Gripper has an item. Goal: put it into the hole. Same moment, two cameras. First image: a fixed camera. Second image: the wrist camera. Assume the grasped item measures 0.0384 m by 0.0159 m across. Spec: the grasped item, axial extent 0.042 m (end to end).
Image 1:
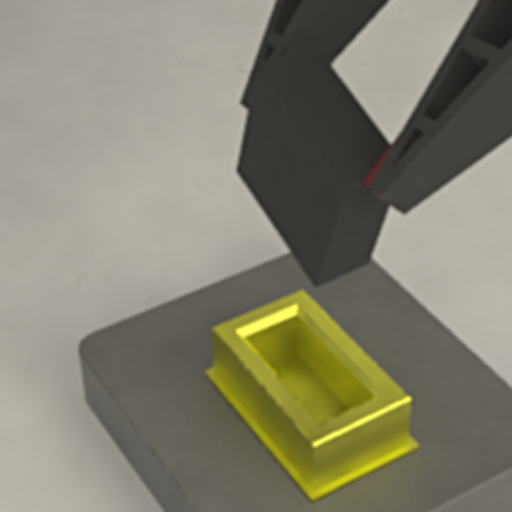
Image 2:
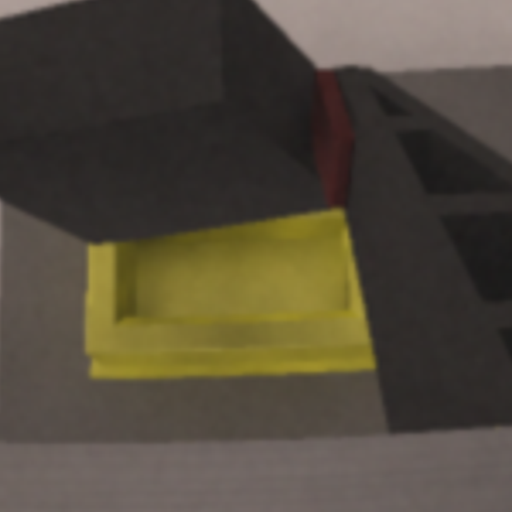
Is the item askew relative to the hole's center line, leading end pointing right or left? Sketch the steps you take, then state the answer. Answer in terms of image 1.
Leading end at [301, 217]
30 mm back along its center line: [321, 143]
If it were straight, that would be at [299, 115]
The difference has a component of 21.0 px right
At about 4.29 px/mm, that's 21.0 / 4.29 = 4.9 mm
Its back end leans asin(4.9 / 30) = 9° that way, so its leading end points left
Answer: Left
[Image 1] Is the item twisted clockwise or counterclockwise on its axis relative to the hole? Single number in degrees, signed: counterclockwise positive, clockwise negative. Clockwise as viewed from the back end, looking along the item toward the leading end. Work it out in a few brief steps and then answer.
Across its leading end, its midline runs from [274, 228] to [328, 205]
Matched to the hole, that would run from [274, 228] to [328, 206]
So it's rolled about 1° counterclockwise
Answer: 1
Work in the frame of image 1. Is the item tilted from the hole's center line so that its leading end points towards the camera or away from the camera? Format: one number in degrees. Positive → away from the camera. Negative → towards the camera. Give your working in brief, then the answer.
If it were straight, the item would be seen about 53° from end-on
It's seen about 36° from end-on
Its back end leans 53 - 36 = 17° towards the camera, so its leading end points away from the camera
Answer: 17
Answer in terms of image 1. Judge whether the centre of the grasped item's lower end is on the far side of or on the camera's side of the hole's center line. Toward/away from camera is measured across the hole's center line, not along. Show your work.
Image 1: leading end at [301, 217], hole at [308, 361]
Image 2: leading end at [216, 173], hole at [236, 265]
Let g be the gap along the axis, d the offset away from image 1's camera, and s the offset to the right in image 1
s ≈ -1.2 mm
In image 1 it looks 35.5 mm out along the axis: 0.73 g + 0.69 d = 35.5
In image 2 it looks 13.0 mm out along the axis: 0.23 g - 0.66 d - 0.72 s = 13.0
Solving: g = 49.7 mm, d = -1.1 mm
Answer: Camera's side
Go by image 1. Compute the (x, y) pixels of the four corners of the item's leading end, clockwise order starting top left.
[235, 171], [288, 150], [369, 264], [315, 288]
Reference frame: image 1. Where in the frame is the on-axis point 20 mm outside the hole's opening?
[307, 305]
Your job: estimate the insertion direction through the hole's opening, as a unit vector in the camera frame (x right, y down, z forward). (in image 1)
[0.00, 0.81, 0.58]
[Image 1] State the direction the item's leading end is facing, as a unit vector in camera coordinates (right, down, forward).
[-0.17, 0.59, 0.79]
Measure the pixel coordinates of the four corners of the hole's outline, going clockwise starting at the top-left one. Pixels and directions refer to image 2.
[124, 223], [345, 213], [350, 307], [124, 316]
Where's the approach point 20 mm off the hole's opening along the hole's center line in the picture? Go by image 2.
[230, 237]
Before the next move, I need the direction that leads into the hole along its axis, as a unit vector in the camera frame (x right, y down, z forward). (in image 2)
[0.12, 0.43, 0.90]
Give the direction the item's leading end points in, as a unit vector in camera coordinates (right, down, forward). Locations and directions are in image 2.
[0.46, 0.40, 0.79]
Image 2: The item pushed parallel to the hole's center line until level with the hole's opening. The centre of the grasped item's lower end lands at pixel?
[234, 256]
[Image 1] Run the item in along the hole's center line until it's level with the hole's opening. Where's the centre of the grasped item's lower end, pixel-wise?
[303, 364]
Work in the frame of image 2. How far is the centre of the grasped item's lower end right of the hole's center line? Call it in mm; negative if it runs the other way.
-0.3
